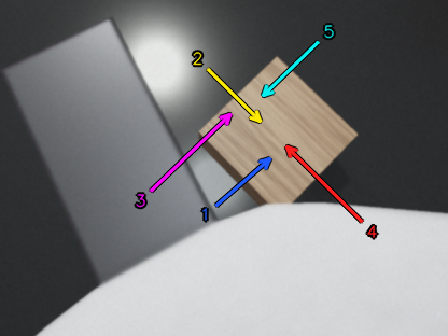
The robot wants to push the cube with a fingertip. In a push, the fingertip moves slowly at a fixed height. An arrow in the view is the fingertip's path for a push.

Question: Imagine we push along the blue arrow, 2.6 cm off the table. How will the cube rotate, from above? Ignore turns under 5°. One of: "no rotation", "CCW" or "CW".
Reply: CCW
